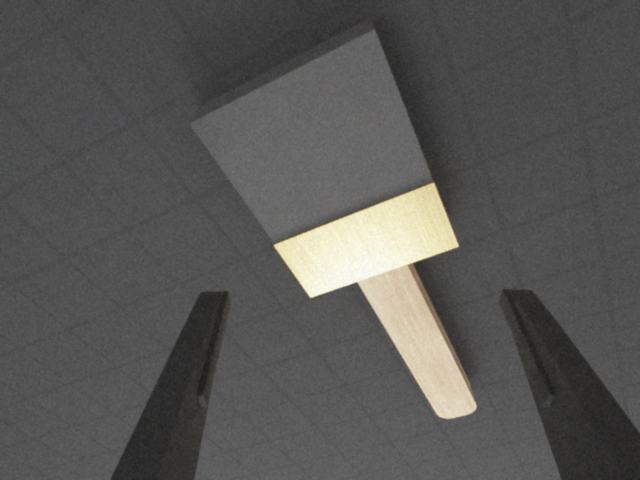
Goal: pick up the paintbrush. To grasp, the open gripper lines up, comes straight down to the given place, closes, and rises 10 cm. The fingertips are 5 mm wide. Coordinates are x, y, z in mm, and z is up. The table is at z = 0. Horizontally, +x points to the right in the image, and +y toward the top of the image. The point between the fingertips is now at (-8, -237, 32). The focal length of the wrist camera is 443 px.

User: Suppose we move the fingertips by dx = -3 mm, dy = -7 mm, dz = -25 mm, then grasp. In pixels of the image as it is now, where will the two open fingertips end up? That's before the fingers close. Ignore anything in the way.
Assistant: (237, 259) and (464, 258)

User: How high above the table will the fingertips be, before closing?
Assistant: 7 mm

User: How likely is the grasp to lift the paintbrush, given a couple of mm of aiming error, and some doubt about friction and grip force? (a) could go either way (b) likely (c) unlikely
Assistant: b
